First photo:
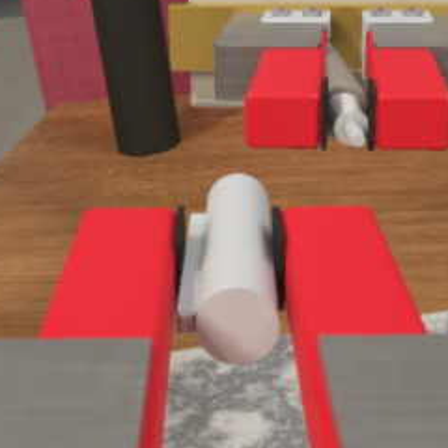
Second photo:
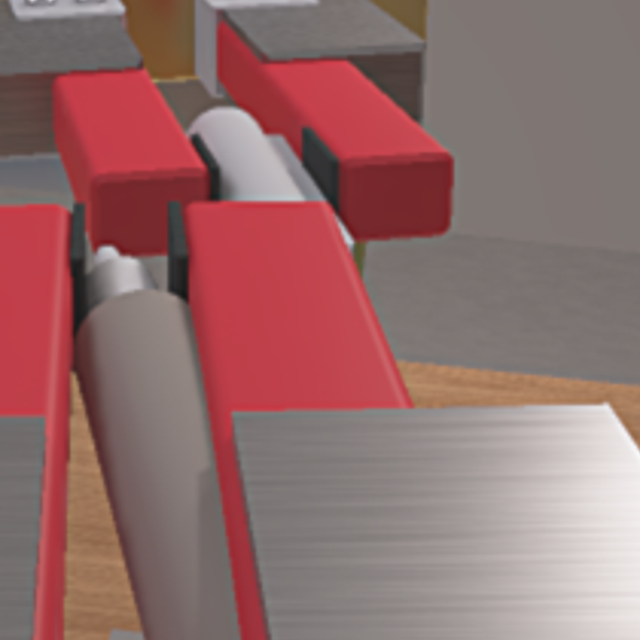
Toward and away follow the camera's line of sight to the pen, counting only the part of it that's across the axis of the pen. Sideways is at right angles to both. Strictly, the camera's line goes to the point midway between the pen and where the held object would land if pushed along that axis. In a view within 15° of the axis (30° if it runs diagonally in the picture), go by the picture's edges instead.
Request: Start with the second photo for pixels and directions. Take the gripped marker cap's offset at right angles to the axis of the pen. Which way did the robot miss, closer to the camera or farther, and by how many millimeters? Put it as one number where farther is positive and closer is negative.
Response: +17 mm
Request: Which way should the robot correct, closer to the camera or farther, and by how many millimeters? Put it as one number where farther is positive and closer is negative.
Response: -17 mm
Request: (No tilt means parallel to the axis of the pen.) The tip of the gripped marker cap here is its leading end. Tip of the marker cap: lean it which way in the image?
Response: Right
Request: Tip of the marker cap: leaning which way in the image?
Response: Left
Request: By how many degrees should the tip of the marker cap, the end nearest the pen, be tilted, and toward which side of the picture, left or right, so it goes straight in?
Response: 1.8° to the right
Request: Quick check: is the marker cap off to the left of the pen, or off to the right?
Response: It's off to the right.
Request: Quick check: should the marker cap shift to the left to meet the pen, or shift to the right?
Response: It should shift to the left.
